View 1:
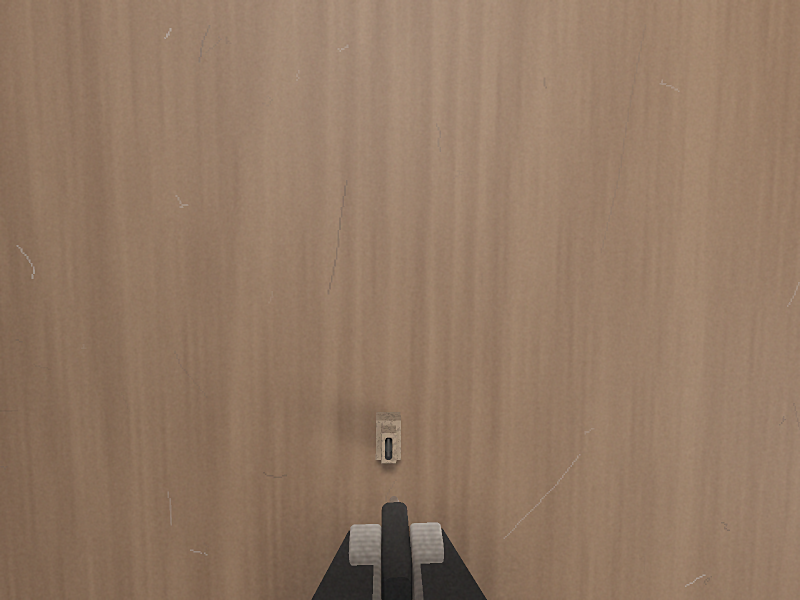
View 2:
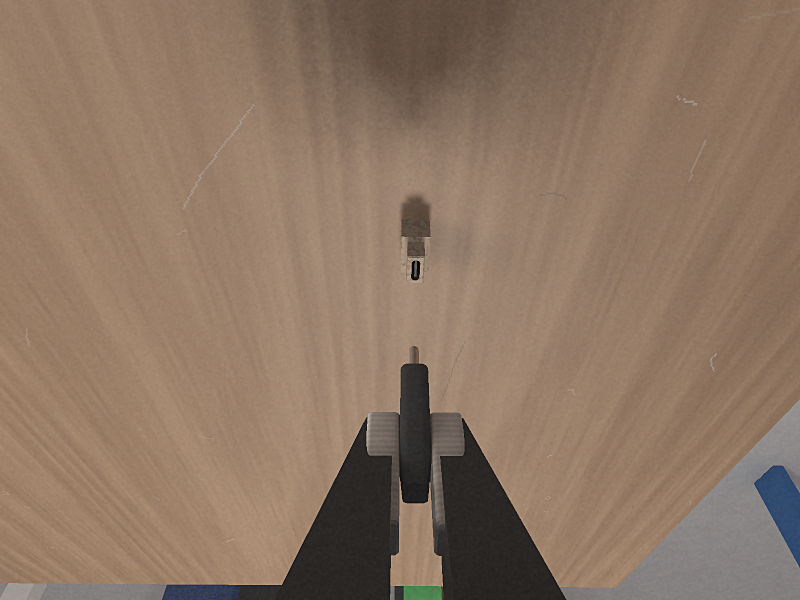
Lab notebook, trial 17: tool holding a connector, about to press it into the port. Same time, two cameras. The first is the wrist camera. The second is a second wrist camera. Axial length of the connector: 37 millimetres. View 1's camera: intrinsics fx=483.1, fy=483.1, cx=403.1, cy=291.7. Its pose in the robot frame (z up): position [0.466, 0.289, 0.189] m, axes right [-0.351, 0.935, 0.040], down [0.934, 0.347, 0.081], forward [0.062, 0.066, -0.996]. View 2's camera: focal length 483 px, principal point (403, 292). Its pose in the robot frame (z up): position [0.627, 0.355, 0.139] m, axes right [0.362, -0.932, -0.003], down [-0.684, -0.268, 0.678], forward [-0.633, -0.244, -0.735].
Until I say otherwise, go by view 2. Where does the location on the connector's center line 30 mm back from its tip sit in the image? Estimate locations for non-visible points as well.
(415, 461)

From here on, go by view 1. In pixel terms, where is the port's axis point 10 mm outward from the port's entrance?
(388, 460)

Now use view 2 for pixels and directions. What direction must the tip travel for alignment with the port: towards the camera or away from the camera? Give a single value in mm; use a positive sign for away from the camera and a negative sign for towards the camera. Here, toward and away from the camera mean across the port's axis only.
2.4

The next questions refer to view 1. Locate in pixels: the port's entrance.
(388, 448)

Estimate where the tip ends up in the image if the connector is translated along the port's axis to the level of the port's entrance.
(391, 454)

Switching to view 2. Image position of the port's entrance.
(415, 270)

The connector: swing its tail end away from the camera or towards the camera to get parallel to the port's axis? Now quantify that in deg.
towards, 1.2°

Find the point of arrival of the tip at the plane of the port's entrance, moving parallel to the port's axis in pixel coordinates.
(412, 265)

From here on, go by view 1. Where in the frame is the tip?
(393, 509)

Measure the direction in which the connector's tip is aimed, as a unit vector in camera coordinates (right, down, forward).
[-0.04, -0.06, 1.00]

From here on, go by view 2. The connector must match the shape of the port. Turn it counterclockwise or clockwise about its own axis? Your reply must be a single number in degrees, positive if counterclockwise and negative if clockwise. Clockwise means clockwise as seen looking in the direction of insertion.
-0.7

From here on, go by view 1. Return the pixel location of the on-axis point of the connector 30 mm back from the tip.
(396, 577)

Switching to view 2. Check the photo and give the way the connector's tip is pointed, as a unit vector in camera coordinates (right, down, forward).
[0.00, -0.69, 0.72]

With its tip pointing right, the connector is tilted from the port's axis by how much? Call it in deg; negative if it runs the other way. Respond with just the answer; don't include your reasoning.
0.1

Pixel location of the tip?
(413, 355)
